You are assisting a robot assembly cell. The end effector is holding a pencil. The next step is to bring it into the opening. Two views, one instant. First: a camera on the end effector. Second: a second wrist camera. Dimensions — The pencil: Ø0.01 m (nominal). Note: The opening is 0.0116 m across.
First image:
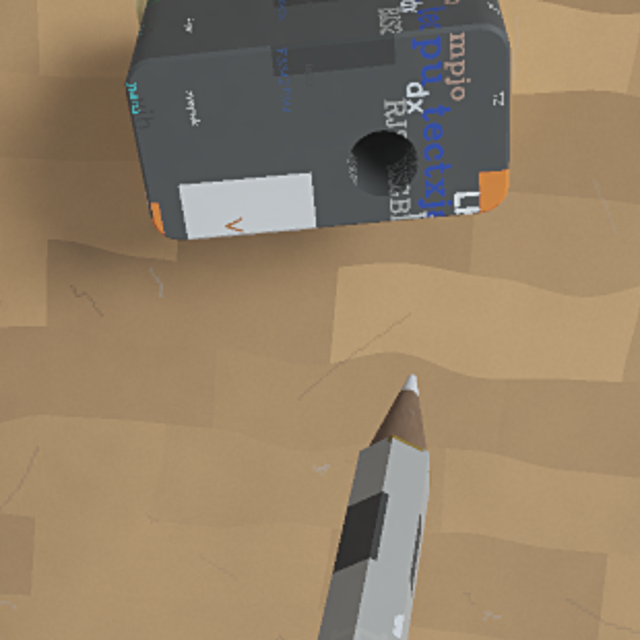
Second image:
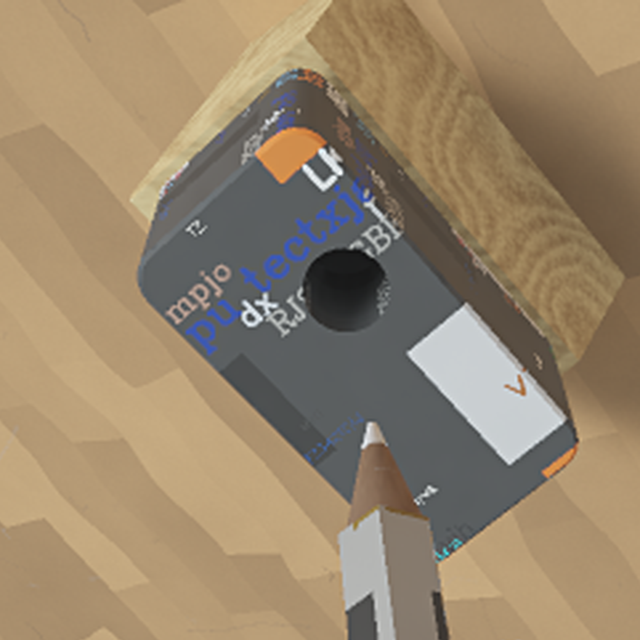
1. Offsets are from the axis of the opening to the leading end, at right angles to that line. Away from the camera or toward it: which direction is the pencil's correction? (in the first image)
Toward the camera.

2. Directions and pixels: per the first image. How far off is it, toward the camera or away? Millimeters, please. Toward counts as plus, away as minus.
-5.0 mm

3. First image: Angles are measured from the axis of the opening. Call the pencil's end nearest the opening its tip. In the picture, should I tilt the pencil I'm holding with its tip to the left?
Yes

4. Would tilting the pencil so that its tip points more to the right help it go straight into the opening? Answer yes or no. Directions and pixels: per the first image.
no

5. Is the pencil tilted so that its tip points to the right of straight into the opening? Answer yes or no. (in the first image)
yes

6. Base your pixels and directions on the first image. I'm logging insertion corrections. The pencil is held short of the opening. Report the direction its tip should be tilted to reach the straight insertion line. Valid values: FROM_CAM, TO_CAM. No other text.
TO_CAM

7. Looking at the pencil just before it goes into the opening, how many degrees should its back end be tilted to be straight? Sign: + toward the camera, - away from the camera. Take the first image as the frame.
-4°

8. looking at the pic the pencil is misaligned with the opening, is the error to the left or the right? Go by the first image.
to the right

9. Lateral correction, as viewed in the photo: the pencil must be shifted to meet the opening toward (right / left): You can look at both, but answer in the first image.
Left

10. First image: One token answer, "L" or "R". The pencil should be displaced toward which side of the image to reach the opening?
L
